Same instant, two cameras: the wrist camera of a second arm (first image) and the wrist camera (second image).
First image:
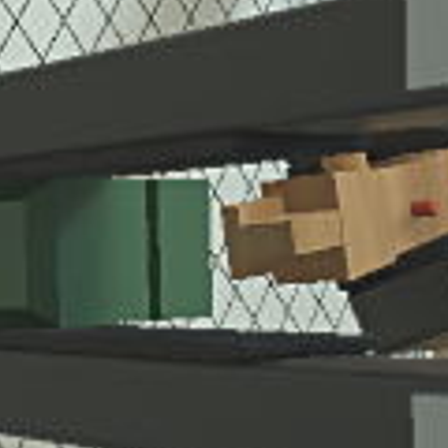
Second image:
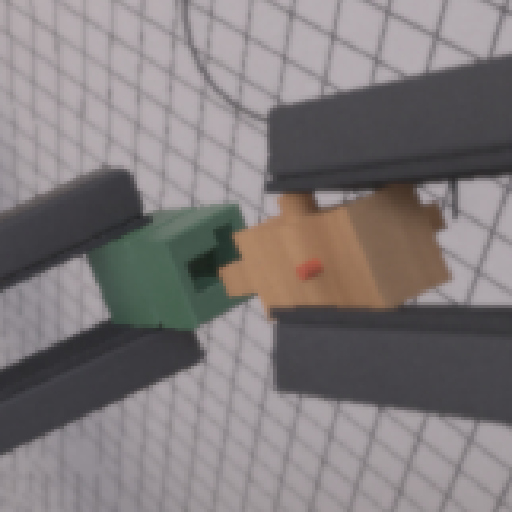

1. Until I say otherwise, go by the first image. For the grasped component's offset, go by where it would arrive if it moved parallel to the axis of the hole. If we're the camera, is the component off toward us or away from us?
toward us
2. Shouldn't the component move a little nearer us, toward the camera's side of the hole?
No
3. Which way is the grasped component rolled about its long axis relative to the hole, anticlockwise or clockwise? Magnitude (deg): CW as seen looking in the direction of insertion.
Clockwise, 3 degrees
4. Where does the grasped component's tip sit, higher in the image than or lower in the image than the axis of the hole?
Higher
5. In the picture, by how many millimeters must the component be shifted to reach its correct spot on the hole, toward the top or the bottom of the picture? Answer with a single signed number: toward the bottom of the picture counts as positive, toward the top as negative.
+1 mm
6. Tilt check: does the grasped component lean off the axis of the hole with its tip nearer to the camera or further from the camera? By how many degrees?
Further, 4 degrees
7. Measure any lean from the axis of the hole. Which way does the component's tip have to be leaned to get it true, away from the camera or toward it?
Toward
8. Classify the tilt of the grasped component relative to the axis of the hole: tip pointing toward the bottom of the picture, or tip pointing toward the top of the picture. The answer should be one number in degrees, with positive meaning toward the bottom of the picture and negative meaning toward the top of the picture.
+7
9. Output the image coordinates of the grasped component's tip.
[258, 240]
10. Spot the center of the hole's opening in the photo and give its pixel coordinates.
[150, 250]
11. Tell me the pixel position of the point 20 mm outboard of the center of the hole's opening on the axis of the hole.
[268, 247]
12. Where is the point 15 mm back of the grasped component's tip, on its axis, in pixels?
[350, 219]
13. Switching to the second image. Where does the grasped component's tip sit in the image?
[248, 271]
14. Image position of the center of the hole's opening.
[218, 265]
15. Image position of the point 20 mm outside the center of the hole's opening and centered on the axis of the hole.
[320, 262]
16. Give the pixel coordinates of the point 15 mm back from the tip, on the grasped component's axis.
[317, 258]
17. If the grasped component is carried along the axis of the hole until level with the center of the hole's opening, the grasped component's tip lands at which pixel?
[194, 272]
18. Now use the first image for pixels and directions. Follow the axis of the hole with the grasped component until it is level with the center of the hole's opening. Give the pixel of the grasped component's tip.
[187, 242]
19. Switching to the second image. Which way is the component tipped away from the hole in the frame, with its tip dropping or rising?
dropping
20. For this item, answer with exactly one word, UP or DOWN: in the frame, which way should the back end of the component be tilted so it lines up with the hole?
DOWN
